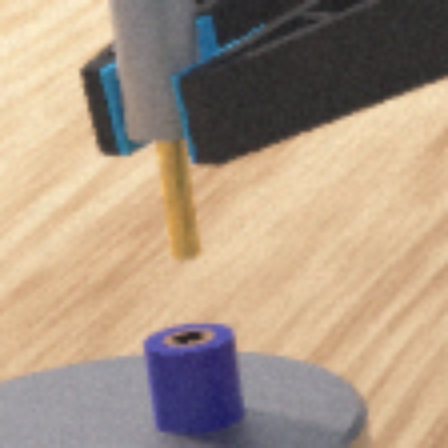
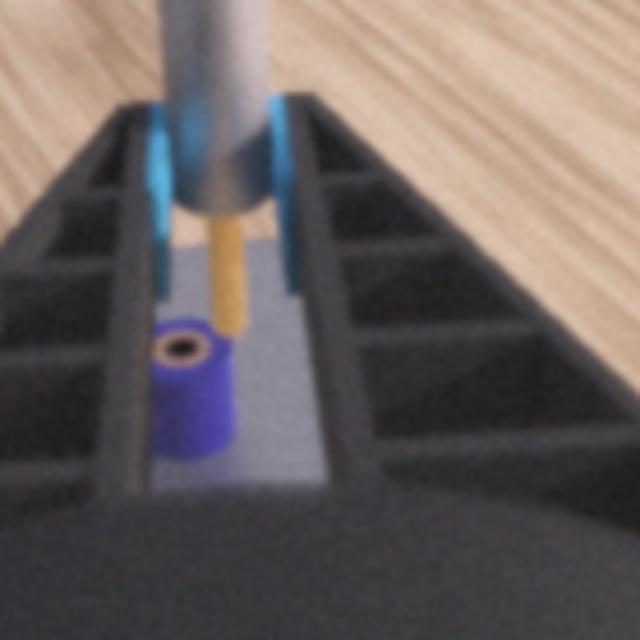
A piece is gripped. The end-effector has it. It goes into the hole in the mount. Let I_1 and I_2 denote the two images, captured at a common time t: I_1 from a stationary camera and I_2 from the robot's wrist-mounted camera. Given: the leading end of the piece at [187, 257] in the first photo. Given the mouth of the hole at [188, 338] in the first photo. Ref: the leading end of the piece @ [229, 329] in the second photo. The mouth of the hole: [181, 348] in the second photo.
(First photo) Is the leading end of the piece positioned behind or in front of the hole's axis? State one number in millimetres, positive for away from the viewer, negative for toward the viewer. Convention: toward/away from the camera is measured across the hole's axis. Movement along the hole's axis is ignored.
+9.8
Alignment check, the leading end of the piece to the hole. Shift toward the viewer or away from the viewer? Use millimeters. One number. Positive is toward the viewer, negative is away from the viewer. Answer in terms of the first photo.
+9.8
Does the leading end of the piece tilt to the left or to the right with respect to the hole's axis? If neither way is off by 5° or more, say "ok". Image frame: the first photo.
ok
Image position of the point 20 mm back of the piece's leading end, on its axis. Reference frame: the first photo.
[167, 117]
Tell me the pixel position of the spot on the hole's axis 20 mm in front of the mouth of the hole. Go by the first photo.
[168, 196]
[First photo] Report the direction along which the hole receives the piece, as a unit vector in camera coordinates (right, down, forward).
[0.05, 0.95, 0.32]
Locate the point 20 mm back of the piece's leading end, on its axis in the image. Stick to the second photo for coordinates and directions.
[221, 174]
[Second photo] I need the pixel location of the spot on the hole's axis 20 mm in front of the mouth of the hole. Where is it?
[171, 203]
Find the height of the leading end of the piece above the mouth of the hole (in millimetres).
8.2
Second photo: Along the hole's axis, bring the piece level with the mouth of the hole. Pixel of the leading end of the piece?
[233, 389]
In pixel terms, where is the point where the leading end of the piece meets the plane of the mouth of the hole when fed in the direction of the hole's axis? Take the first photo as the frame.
[195, 314]
